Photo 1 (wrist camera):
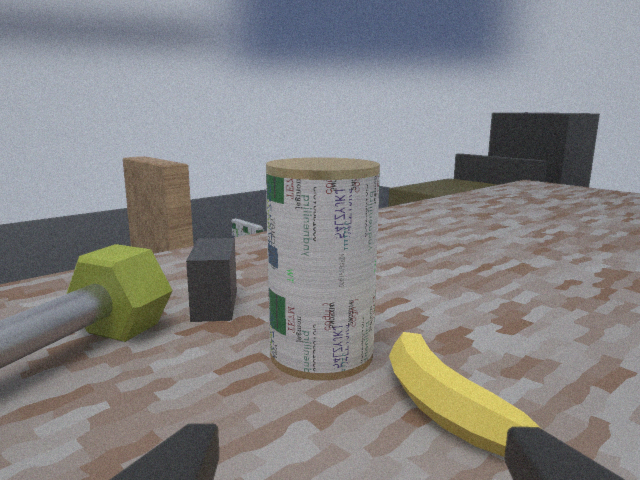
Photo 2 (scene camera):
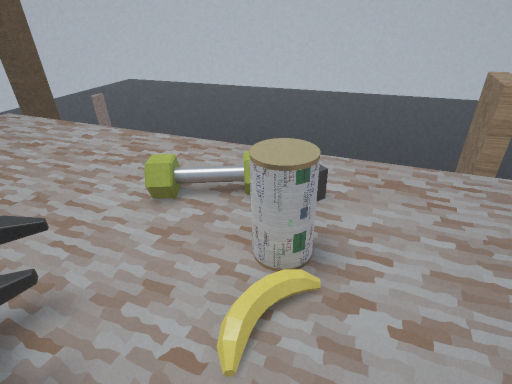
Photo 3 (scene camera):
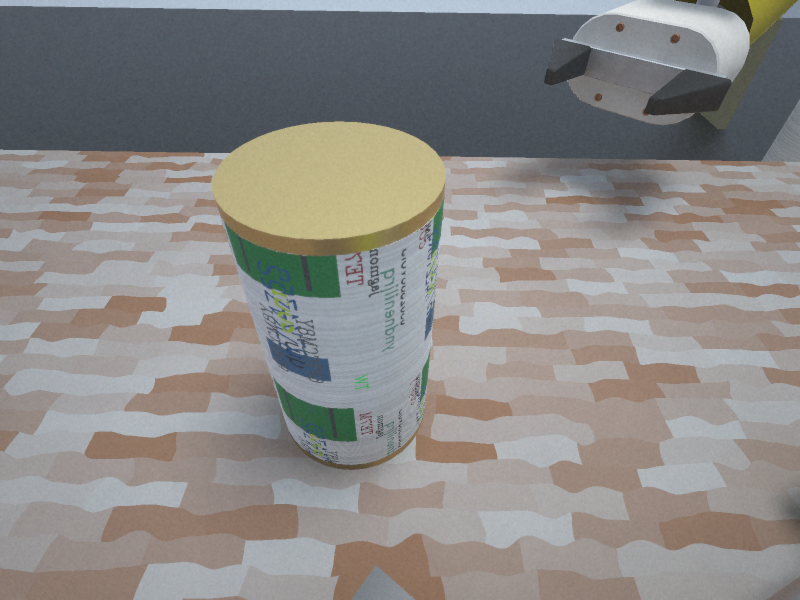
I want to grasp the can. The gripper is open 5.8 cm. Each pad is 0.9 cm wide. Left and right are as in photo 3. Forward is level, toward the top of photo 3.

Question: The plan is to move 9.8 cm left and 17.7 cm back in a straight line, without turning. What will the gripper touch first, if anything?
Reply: The can
